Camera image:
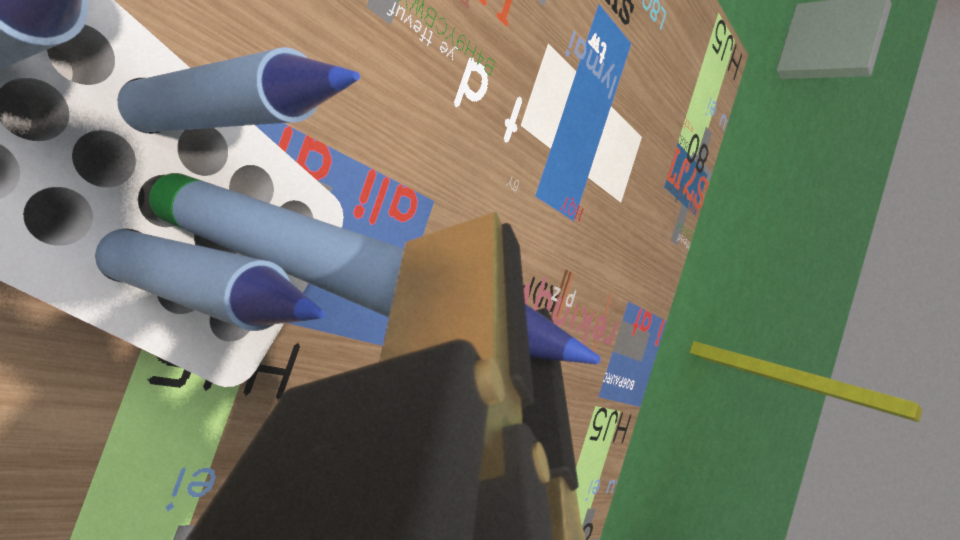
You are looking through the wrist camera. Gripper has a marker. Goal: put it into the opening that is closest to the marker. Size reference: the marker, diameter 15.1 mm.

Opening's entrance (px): (166, 201)
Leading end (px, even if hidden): (173, 197)
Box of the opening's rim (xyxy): [137, 174, 192, 227]
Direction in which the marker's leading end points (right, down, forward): [-0.80, -0.27, 0.54]
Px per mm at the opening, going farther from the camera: 3.4
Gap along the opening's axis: 5.6 mm
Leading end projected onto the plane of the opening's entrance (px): (165, 196)
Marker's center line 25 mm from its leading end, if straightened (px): (210, 201)

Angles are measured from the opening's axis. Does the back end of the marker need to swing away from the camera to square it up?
No

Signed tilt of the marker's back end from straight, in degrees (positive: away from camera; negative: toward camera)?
+7°

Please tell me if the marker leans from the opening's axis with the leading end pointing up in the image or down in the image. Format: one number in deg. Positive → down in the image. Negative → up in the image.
-8

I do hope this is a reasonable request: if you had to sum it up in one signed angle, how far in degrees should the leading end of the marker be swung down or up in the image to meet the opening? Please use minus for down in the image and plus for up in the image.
-8°

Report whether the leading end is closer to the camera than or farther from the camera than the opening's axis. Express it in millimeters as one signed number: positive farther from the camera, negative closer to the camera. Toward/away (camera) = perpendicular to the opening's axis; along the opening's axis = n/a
-0.2
